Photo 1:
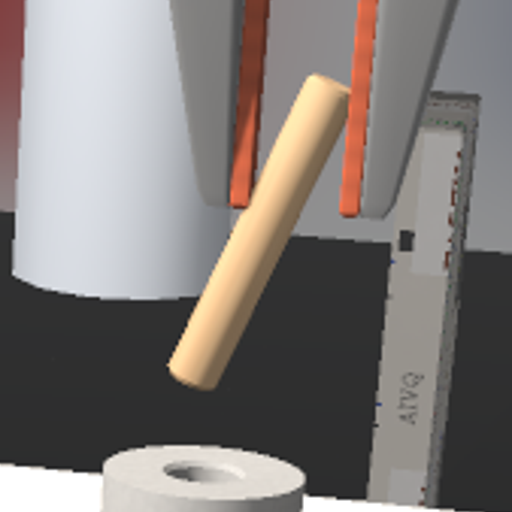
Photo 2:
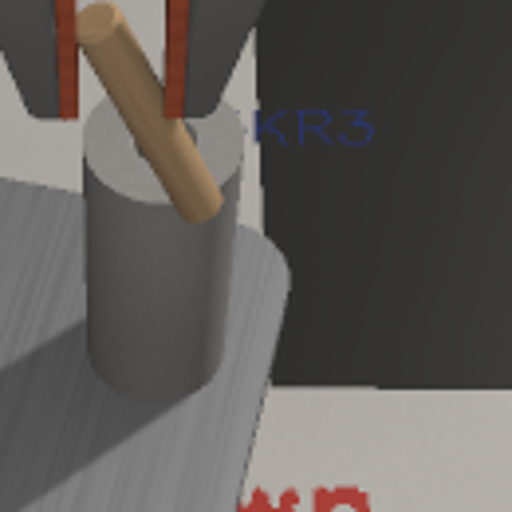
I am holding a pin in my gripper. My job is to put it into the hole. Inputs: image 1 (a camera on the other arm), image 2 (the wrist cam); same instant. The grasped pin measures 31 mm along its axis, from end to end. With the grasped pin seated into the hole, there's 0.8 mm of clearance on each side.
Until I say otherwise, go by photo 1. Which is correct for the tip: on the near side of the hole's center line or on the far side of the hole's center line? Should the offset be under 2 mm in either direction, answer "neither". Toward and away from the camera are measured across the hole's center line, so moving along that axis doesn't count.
far side
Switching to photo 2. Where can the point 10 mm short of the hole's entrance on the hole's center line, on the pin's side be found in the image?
[165, 79]
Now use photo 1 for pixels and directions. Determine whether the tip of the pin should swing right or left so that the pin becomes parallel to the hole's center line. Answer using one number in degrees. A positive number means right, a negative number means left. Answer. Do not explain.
21
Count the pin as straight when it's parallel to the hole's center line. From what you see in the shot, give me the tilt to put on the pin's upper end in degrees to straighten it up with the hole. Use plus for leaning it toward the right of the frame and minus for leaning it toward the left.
-21°
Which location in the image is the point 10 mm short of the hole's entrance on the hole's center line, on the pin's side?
[212, 364]
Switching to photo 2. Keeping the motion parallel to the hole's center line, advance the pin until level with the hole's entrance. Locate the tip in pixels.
[199, 235]
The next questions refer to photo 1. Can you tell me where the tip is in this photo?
[189, 380]
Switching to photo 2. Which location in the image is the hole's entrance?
[163, 139]
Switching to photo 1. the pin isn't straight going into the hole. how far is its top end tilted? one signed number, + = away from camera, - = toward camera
-2°
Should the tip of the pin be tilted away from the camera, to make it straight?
No
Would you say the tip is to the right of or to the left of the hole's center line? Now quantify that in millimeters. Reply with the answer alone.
1.9 mm left
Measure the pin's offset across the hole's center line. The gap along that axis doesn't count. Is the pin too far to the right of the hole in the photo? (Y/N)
N
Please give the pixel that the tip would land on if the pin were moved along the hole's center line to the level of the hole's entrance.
[186, 432]
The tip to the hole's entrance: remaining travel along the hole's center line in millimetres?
5.1 mm
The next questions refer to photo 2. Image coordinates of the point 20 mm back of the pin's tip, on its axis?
[135, 91]
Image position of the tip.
[201, 206]
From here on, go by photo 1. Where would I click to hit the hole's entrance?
[203, 471]
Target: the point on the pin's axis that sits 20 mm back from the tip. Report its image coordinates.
[282, 191]
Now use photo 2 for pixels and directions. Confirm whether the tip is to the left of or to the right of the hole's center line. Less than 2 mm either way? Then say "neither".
right
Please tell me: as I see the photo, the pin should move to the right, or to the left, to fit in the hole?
To the left
